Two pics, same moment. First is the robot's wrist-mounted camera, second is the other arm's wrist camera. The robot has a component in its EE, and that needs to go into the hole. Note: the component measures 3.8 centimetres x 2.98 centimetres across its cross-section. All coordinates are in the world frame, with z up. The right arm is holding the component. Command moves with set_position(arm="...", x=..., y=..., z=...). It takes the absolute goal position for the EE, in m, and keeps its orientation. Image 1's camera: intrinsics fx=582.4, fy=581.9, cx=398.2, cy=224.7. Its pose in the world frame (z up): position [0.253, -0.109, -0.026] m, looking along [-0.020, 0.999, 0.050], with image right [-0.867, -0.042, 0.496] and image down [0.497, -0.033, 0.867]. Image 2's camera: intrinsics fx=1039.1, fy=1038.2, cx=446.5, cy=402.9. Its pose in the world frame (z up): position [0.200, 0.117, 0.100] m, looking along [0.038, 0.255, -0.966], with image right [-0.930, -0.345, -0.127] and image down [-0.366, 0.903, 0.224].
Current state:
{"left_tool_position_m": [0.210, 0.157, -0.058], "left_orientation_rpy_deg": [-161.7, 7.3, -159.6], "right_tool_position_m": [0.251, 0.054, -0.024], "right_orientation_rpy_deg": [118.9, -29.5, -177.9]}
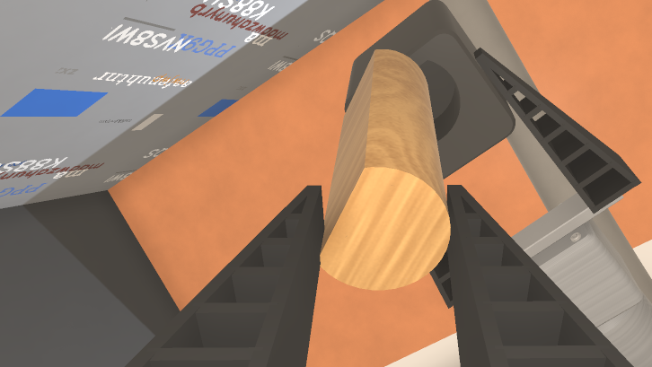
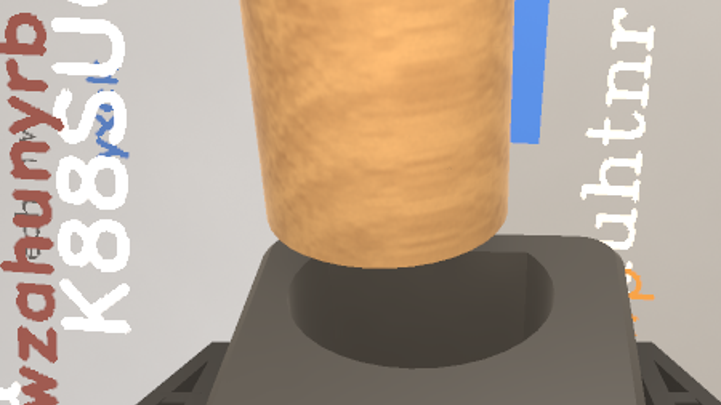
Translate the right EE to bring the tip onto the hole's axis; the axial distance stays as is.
set_position(arm="right", x=0.242, y=0.057, z=-0.012)
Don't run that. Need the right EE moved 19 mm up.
set_position(arm="right", x=0.251, y=0.054, z=-0.005)
